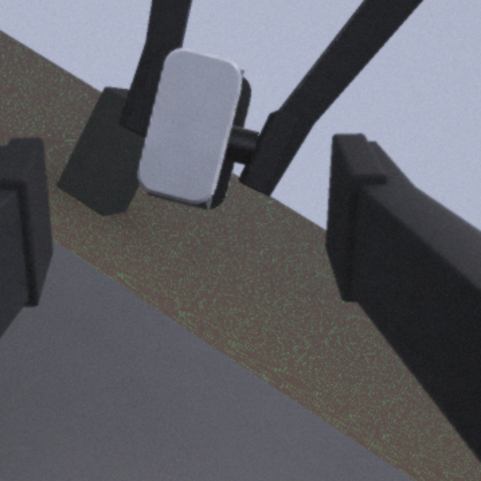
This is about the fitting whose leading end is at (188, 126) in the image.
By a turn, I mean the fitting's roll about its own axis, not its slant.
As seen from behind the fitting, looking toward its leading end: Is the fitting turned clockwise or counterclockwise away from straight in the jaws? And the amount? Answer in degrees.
Clockwise, 11°

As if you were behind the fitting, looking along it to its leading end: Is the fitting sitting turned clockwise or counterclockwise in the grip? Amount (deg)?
Clockwise, 11°
